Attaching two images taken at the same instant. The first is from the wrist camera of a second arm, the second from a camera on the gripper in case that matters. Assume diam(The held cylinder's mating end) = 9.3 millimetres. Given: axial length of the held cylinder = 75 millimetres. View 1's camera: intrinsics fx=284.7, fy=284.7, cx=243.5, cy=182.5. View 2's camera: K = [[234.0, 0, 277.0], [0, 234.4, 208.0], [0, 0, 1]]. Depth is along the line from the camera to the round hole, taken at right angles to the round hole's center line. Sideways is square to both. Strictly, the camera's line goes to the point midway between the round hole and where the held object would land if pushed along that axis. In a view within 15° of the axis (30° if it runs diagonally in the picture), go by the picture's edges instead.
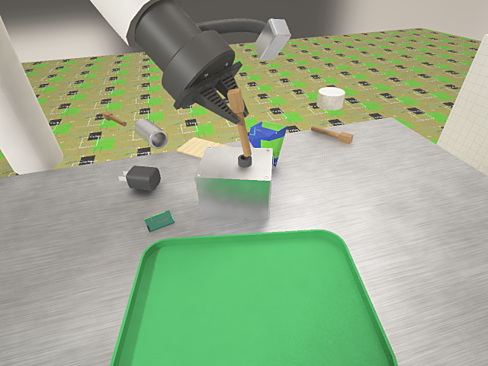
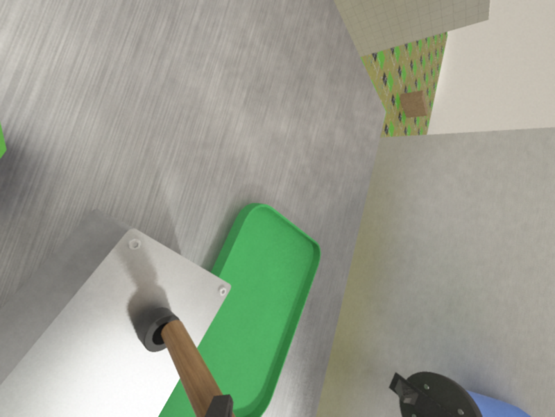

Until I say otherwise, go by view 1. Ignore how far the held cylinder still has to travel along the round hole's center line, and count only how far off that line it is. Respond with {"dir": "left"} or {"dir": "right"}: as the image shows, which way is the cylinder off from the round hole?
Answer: {"dir": "right"}
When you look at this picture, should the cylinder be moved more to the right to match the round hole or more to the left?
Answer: left
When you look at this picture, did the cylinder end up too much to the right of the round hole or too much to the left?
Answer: right
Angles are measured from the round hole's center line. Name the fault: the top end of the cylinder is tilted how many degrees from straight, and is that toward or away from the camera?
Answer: 3 degrees away from the camera
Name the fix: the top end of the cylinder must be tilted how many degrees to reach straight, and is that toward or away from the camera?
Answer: 3 degrees toward the camera
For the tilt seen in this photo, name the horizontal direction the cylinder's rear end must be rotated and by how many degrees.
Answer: Right, 10°
